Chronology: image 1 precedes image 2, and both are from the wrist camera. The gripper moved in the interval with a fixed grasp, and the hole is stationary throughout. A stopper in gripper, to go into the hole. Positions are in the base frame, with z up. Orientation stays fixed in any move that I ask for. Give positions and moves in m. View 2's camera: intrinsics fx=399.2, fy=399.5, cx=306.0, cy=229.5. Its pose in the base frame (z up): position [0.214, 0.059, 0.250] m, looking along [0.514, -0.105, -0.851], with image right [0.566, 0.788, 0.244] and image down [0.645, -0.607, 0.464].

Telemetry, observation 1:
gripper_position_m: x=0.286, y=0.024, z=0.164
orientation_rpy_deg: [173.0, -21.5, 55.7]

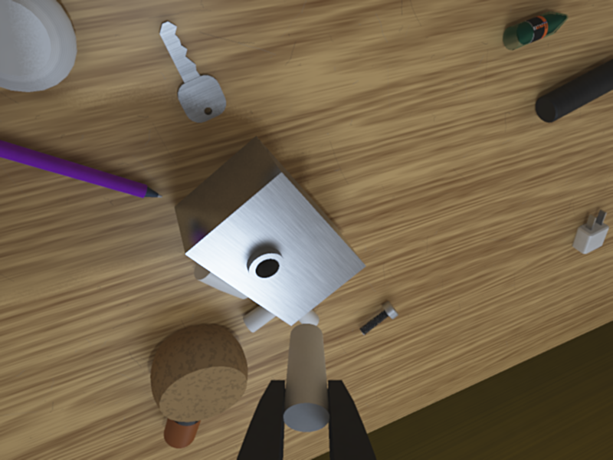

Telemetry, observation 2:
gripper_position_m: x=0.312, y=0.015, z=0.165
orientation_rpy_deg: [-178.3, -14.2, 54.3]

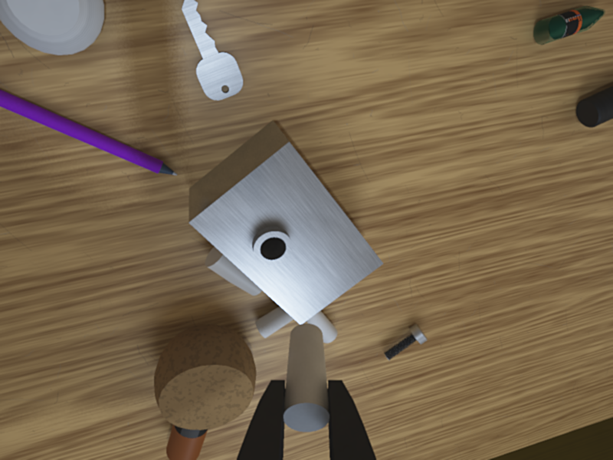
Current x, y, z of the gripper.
x=0.312, y=0.015, z=0.165
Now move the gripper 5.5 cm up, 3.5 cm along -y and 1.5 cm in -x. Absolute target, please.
x=0.297, y=-0.020, z=0.220
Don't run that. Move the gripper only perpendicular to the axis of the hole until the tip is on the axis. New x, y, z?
x=0.312, y=0.014, z=0.165
